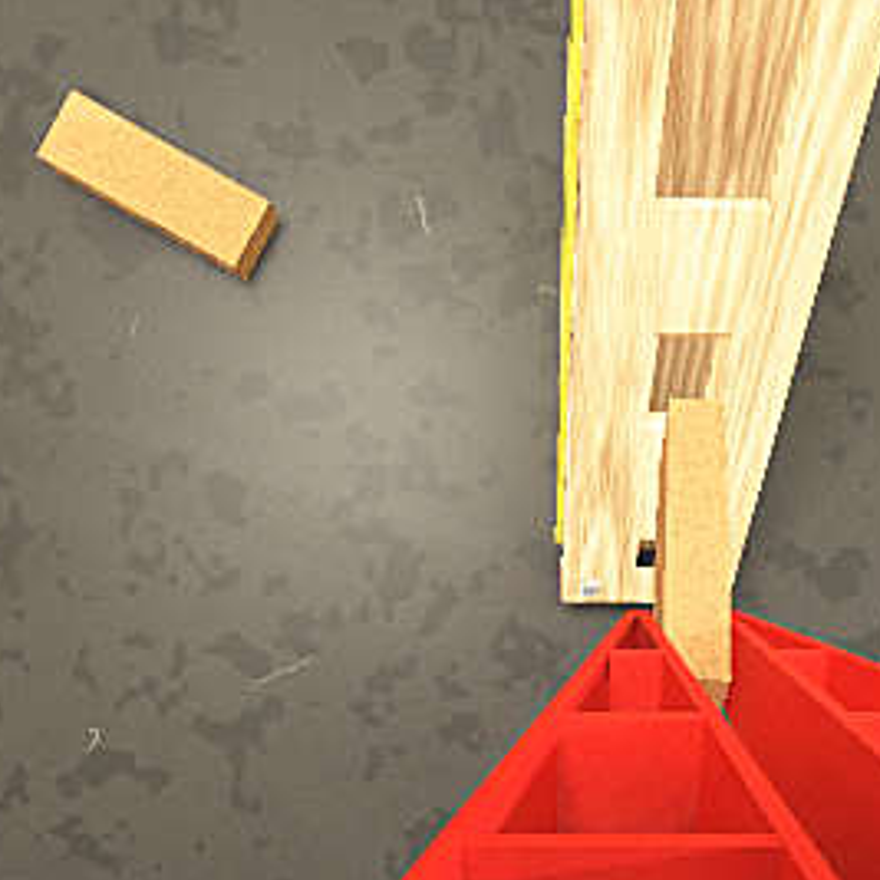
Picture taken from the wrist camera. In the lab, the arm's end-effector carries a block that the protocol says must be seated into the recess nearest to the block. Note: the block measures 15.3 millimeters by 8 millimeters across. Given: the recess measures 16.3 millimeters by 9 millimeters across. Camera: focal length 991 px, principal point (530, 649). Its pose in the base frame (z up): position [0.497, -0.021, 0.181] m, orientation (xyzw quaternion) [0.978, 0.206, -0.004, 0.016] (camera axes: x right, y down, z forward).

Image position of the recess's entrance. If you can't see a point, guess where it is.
(681, 383)
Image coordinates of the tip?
(690, 438)
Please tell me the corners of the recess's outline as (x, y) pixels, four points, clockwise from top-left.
(658, 341), (718, 342), (702, 422), (647, 421)
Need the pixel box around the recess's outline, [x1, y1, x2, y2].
[647, 341, 718, 422]
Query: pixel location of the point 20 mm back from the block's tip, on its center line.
(689, 541)
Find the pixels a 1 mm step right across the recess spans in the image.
6.5
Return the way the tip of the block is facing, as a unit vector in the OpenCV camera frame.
[0.09, -0.83, 0.55]
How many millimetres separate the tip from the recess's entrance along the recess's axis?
12.5 mm
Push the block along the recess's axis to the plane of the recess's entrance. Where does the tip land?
(685, 380)
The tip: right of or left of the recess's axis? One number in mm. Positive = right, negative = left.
0.6
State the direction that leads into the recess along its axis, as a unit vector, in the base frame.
[-0.32, 0.76, -0.57]
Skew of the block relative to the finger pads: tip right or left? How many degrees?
5 degrees right
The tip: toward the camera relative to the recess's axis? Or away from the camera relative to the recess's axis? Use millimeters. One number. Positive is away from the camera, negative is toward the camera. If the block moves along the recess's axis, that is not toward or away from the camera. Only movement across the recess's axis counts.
-0.6
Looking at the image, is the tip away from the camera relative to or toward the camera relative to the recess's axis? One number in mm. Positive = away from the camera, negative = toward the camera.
-0.6
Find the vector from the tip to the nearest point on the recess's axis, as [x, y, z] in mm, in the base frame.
[-0.3, -0.5, -0.6]
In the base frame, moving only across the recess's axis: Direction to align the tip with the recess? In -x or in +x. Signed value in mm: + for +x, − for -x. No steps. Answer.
-0.3
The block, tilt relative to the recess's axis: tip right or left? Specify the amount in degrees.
4 degrees right
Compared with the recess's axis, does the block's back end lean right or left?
left
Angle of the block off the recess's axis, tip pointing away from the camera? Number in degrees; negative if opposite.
1
